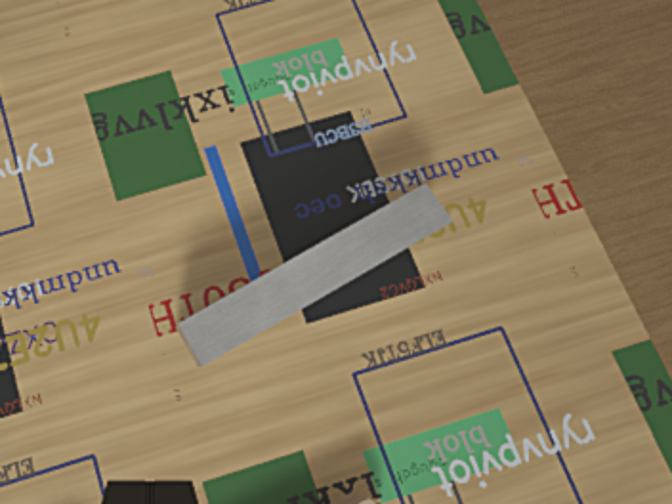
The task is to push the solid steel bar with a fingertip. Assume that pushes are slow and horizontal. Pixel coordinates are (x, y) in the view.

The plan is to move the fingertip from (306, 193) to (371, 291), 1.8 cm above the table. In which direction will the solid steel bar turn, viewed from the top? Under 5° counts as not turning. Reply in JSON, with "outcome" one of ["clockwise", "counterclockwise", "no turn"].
{"outcome": "clockwise"}
